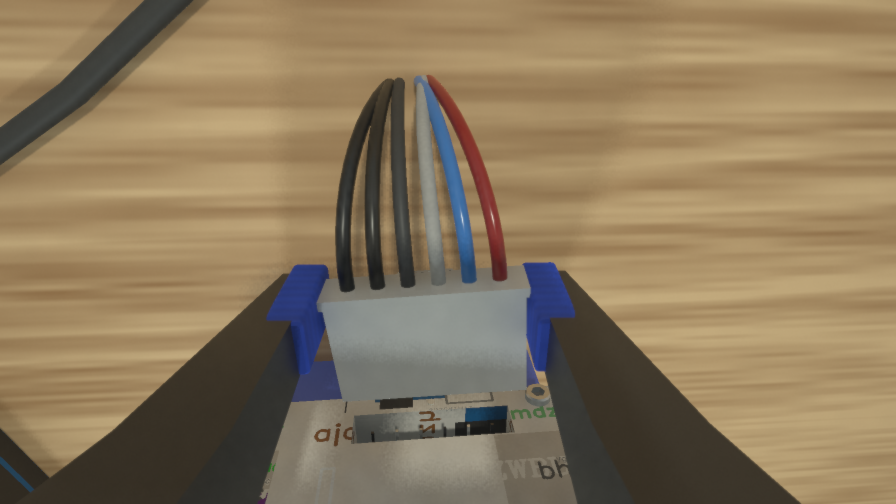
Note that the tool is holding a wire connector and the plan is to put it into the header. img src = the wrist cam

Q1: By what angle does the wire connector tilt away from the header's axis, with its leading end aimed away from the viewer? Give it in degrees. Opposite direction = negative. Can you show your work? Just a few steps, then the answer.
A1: If it were straight, the wire connector would be seen about 48° from end-on
It's seen about 48° from end-on
Its tail end leans 48 - 48 = 0°
Final answer: 0
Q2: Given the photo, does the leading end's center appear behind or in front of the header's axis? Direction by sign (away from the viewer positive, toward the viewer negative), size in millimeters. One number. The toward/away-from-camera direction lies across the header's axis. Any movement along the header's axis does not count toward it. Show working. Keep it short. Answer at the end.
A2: Leading end at (434, 382), header at (432, 423)
Gap along the axis ≈ 19.3 mm
Pushed straight in, it lands at (436, 445)
Its miss has a component of 22.2 px toward the viewer
Scale that way ≈ 3.2 px/mm
Offset = 22.2 / 3.2 = 6.9 mm
Final answer: -6.9
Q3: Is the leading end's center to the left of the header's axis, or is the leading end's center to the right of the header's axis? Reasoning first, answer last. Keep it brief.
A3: Leading end at (434, 382), header at (432, 423)
Gap along the axis ≈ 19.3 mm
Pushed straight in, it lands at (436, 445)
Its miss has a component of 2.8 px to the right
Scale that way ≈ 4.12 px/mm
Offset = 2.8 / 4.12 = 0.7 mm
Final answer: right
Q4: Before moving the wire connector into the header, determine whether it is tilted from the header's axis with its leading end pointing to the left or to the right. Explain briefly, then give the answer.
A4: Leading end at (434, 382)
20 mm back along its center line: (426, 306)
If it were straight, that would be at (433, 306)
The difference has a component of 7.1 px to the left
At about 4.98 px/mm, that's 7.1 / 4.98 = 1.4 mm
Its tail end leans asin(1.4 / 20) = 4° that way, so its leading end points to the right
Final answer: right
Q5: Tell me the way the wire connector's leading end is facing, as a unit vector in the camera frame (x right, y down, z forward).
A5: [0.07, 0.89, 0.46]
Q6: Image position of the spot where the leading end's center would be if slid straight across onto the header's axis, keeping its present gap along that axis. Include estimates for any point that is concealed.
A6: (431, 362)
